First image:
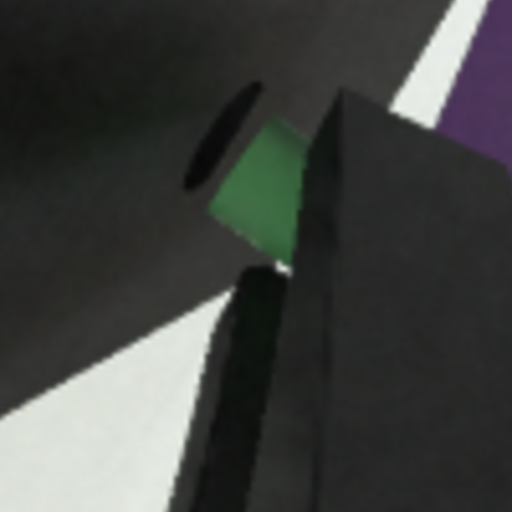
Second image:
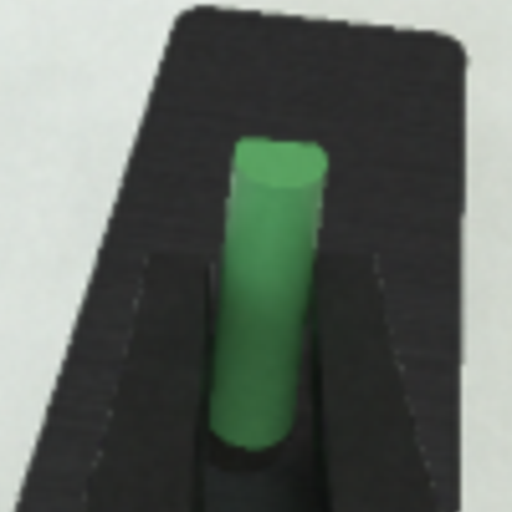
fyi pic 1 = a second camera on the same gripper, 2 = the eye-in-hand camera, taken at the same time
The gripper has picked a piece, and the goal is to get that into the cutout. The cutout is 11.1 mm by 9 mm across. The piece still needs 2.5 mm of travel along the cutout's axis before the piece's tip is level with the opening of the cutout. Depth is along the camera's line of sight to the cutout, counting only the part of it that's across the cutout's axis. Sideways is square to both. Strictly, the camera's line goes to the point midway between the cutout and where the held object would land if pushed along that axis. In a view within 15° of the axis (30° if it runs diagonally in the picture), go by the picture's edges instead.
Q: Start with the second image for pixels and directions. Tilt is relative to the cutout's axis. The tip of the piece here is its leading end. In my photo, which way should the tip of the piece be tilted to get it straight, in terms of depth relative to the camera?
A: Away from the camera
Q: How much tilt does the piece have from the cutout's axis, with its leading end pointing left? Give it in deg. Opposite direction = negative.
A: 5
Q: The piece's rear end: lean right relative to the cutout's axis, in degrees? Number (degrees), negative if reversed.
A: 5
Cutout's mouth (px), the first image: [223, 136]
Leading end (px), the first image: [241, 162]
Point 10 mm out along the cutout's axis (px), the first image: [320, 202]
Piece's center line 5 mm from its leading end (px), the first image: [290, 196]
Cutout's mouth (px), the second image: [240, 425]
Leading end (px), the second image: [249, 411]
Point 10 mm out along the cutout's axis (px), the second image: [242, 360]
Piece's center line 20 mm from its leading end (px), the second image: [268, 254]
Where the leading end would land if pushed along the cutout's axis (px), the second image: [249, 426]
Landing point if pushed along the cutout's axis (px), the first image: [218, 146]
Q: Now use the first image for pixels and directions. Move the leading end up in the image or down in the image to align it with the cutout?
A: Up
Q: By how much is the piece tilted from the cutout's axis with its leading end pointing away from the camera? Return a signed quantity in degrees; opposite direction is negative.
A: -10
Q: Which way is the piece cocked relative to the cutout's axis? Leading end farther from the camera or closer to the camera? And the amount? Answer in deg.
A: 10° closer
